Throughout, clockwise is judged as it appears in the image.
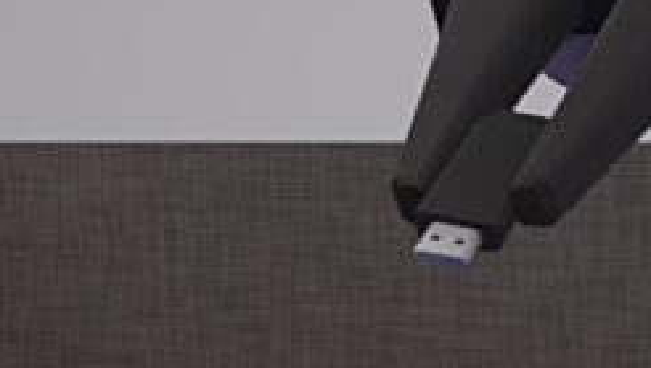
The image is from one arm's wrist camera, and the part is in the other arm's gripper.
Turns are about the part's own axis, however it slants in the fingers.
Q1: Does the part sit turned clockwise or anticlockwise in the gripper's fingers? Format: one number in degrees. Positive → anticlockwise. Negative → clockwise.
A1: -12
